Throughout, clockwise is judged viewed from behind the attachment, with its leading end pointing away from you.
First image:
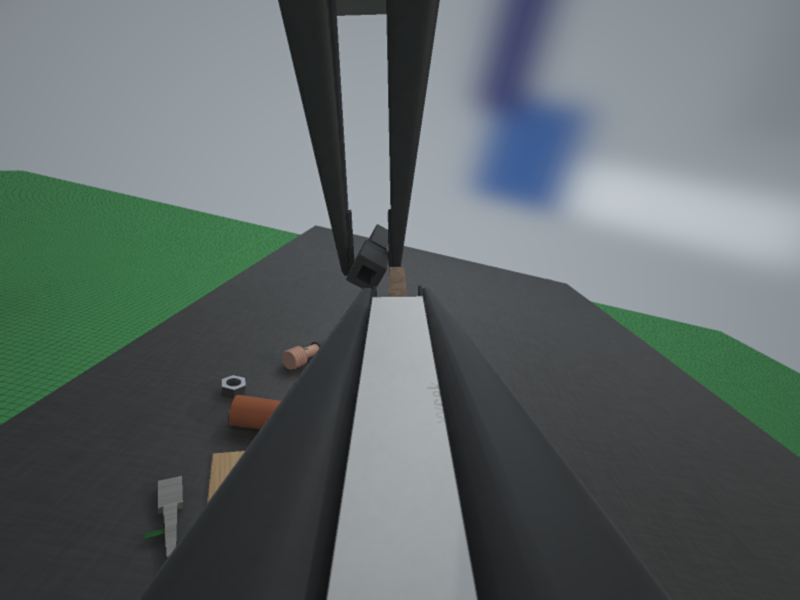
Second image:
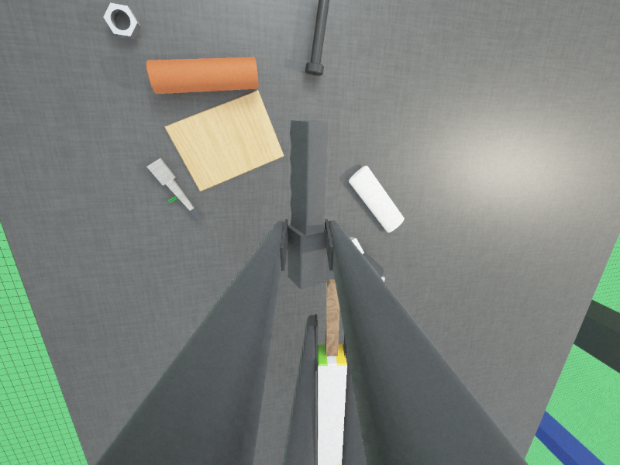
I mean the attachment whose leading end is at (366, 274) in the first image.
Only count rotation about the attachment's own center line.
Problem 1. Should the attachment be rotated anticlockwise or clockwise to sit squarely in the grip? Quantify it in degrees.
Clockwise, 30°
